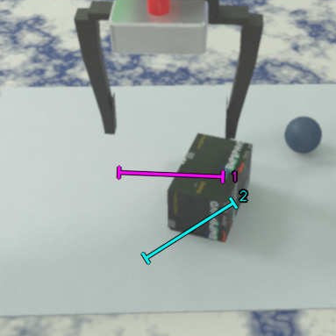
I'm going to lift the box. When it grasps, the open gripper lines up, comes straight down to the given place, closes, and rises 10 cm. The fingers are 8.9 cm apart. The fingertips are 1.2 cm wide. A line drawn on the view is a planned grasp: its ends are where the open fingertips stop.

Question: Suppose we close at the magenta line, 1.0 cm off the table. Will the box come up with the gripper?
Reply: No.
